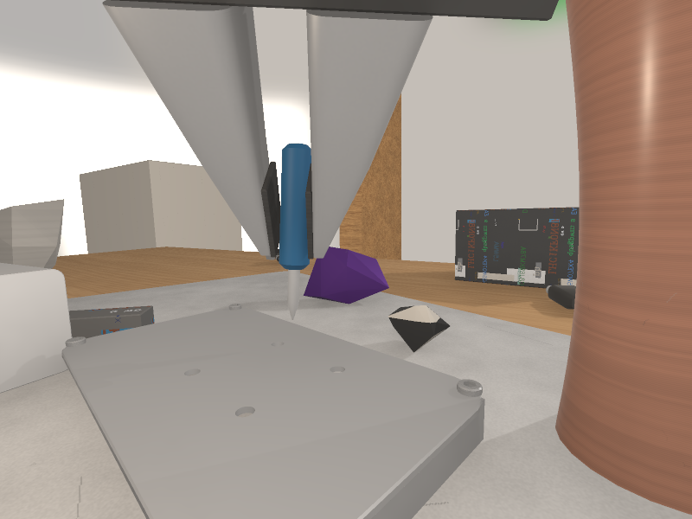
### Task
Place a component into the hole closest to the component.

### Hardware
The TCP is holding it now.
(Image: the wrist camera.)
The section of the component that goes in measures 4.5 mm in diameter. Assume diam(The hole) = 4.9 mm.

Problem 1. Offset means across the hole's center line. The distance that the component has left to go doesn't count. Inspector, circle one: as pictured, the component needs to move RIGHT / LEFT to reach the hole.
Left
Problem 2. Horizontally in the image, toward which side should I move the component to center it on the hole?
The left.
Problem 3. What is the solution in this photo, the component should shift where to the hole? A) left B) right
A
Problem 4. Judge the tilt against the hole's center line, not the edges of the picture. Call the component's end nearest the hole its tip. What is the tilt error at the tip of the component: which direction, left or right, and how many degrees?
Left, 3.9°
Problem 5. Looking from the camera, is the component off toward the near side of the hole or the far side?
Near side
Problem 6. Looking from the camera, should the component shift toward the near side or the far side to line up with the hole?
Far side
